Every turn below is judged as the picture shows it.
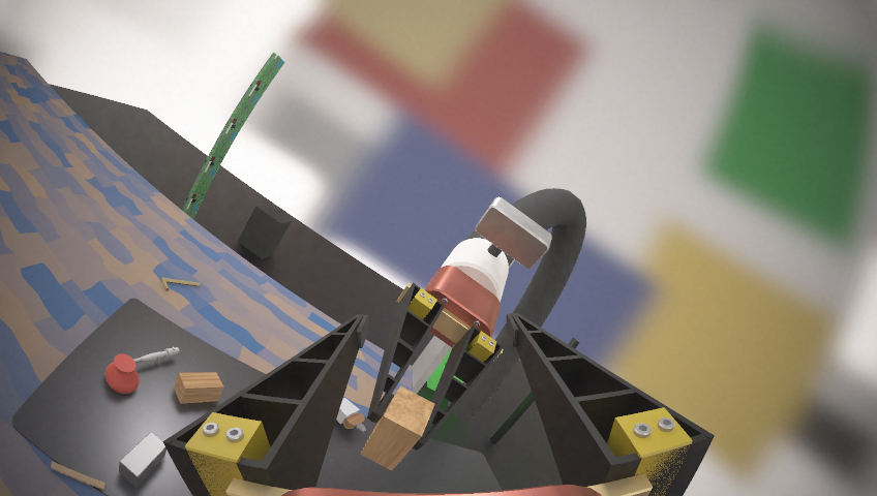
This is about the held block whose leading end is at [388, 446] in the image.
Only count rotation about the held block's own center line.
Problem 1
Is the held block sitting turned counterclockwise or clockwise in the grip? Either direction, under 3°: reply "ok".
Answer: counterclockwise
